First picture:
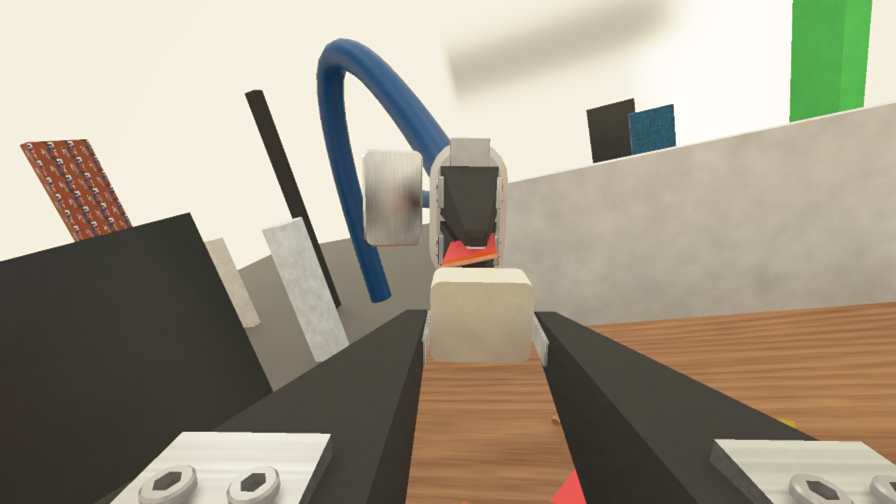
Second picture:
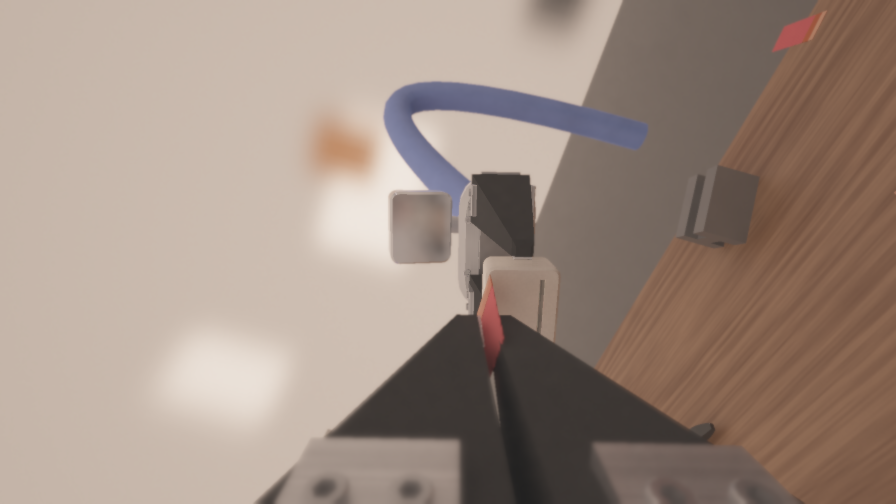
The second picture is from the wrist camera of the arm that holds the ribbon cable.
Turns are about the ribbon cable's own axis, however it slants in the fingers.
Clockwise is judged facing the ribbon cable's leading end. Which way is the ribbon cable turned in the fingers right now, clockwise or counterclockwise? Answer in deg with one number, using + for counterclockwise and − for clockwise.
+14

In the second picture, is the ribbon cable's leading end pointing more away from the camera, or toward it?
Away

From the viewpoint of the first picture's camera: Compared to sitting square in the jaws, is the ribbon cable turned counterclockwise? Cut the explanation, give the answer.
Yes
